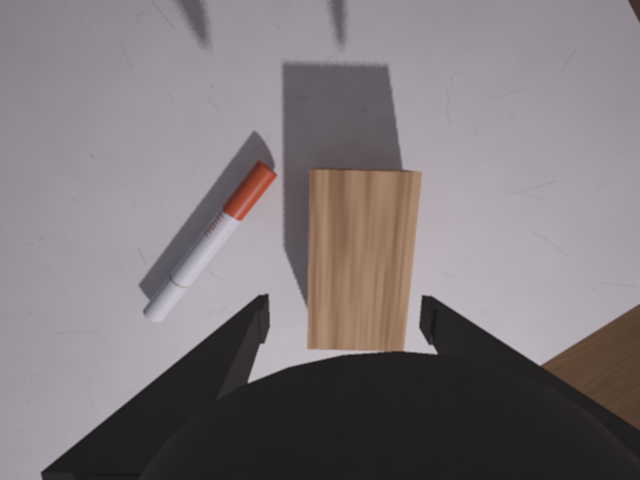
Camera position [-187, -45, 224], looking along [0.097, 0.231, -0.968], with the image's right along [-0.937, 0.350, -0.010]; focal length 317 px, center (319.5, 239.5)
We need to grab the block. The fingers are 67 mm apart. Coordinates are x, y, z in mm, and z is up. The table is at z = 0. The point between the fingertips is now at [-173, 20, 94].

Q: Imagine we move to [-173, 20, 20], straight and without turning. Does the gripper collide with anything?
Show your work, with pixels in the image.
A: Path of the gripper's tip: [344, 310] to [337, 259]
Height above the table: 94 mm to 20 mm
After 50 mm, a finger hits the block at [398, 259].
Answer: Yes
